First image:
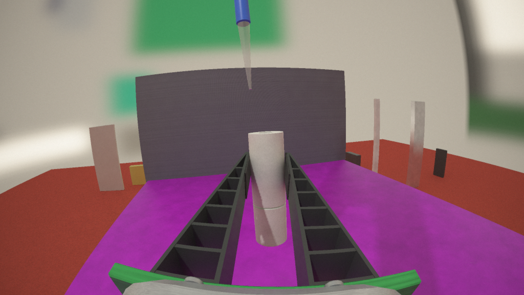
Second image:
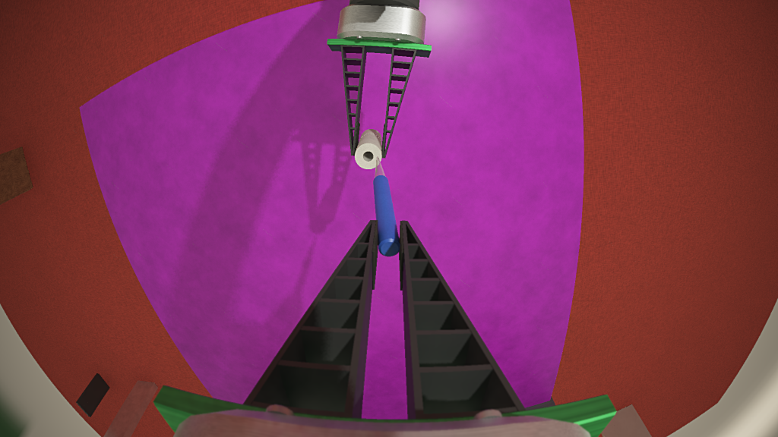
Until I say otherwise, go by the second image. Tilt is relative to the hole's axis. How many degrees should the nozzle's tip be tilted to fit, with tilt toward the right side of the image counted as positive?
3°

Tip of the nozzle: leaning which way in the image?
Left

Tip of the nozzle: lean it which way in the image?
Right

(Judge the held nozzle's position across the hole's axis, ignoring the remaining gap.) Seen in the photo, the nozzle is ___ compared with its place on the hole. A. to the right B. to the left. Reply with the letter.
A

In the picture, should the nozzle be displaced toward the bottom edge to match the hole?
Yes

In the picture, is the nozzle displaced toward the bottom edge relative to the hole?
No

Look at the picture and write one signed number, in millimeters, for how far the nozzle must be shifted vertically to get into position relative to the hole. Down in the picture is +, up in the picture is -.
+5.8 mm

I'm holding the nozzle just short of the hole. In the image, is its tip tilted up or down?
Up
